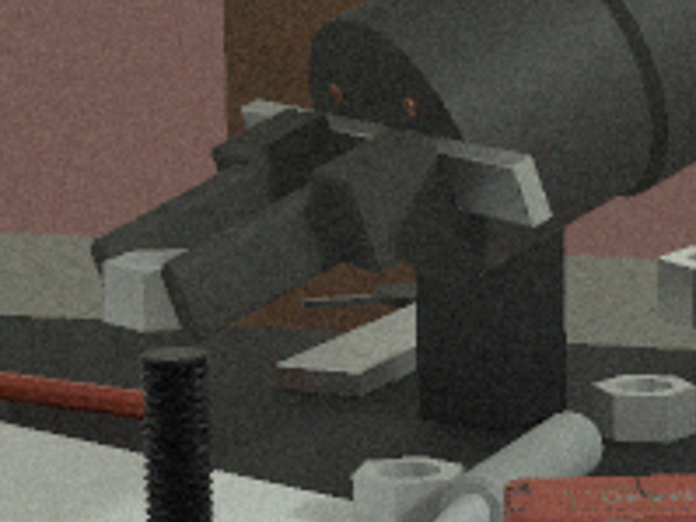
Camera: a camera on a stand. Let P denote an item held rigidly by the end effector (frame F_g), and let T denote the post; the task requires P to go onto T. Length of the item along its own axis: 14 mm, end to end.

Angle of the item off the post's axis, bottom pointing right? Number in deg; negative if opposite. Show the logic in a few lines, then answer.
Bottom at (171, 319)
10 mm back along its center line: (169, 275)
If it were straight, that would be at (169, 275)
The difference has a component of 0.0 px left
At about 4.47 px/mm, that's 0.0 / 4.47 = 0.0 mm
Its tail end leans asin(0.0 / 10) = 0° that way
=> 0
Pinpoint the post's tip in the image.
(175, 353)
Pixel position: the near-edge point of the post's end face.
(175, 360)
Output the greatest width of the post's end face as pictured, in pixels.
64 px
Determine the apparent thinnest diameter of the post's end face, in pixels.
13 px
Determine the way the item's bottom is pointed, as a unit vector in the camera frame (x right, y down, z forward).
[0.02, 0.99, 0.13]
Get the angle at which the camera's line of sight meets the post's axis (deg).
78°
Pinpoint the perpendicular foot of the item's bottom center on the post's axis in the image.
(174, 320)
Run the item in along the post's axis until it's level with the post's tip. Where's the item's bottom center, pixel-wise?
(172, 352)
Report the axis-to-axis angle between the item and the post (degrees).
0°
